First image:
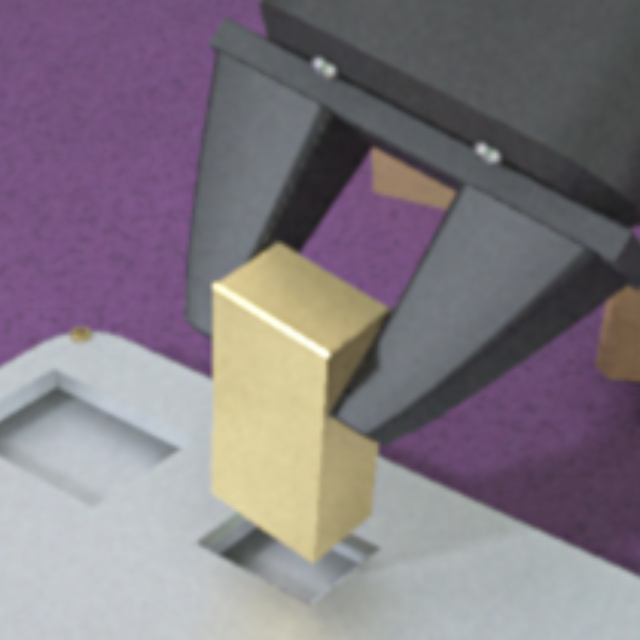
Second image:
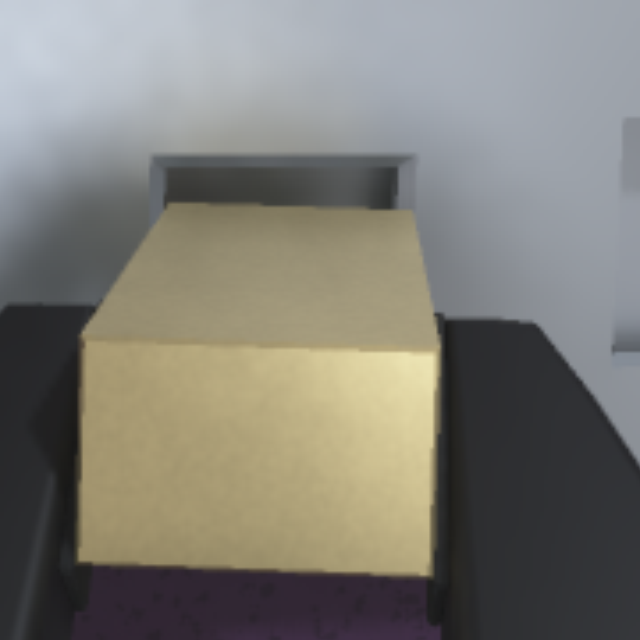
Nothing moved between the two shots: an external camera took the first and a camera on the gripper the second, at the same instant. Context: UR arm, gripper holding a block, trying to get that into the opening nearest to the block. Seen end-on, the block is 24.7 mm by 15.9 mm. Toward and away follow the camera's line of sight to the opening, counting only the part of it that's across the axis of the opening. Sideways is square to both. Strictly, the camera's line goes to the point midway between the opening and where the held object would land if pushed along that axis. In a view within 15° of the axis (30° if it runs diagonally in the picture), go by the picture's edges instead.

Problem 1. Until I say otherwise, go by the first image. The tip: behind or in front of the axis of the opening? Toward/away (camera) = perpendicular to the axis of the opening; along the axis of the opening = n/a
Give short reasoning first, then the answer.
The first image: tip at (291, 505), opening at (287, 545)
The second image: tip at (288, 283), opening at (282, 246)
Let g be the gap along the axis, d the offset away from the first image's camera, and s the offset to the right in the first image
s ≈ 1.4 mm
In the first image it looks 7.2 mm out along the axis: 0.78 g + 0.63 d = 7.2
In the second image it looks 3.6 mm out along the axis: 0.3 g + 0.91 d + 0.29 s = 3.6
Solving: g = 8.7 mm, d = 0.6 mm
=> Behind

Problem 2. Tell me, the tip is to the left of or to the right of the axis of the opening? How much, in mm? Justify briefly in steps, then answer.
Tip at (291, 505), opening at (287, 545)
Gap along the axis ≈ 8.7 mm
Pushed straight in, it lands at (294, 542)
Its miss has a component of 7.5 px to the right
Scale that way ≈ 5.41 px/mm
Offset = 7.5 / 5.41 = 1.4 mm
=> Right, 1.4 mm

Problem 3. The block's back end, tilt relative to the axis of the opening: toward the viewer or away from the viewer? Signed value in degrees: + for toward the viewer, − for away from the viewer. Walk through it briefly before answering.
Tip at (291, 505)
30 mm back along its center line: (297, 385)
If it were straight, that would be at (280, 368)
The difference has a component of 16.0 px toward the viewer
At about 3.21 px/mm, that's 16.0 / 3.21 = 5.0 mm
Its back end leans asin(5.0 / 30) = 10° that way, so its tip points away from the viewer
=> +10

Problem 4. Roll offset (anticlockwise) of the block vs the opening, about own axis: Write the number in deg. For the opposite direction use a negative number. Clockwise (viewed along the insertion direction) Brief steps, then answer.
Across its tip, its midline runs from (242, 472) to (342, 540)
Matched to the opening, that would run from (242, 472) to (342, 540)
So it's rolled about 0°
=> 0

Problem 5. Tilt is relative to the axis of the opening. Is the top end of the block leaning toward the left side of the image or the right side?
Right side

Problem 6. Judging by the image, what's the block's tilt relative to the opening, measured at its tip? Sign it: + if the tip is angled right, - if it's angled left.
-5°
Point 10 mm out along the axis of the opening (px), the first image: (283, 502)
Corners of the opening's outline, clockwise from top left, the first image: (206, 542), (267, 498), (369, 549), (308, 596)
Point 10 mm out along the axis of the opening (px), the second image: (296, 273)
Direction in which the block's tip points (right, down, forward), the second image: [0.02, -0.02, 1.00]
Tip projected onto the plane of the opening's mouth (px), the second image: (277, 259)
